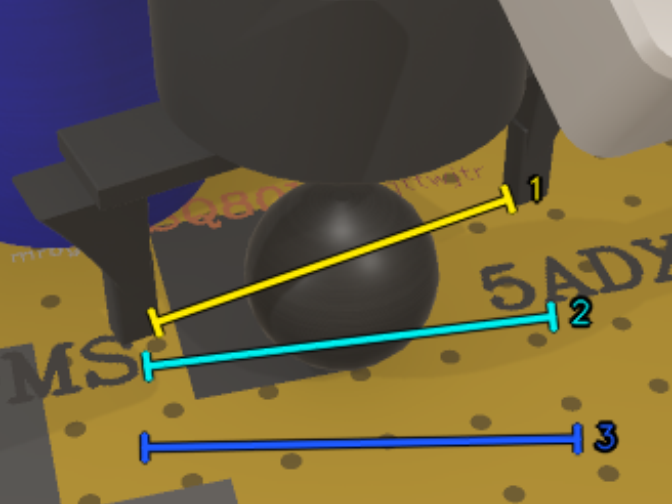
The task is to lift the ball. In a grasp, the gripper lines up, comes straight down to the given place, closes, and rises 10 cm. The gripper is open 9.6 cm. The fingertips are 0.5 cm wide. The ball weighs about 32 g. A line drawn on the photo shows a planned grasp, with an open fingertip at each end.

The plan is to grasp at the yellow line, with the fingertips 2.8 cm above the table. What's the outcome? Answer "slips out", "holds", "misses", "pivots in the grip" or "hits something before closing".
holds
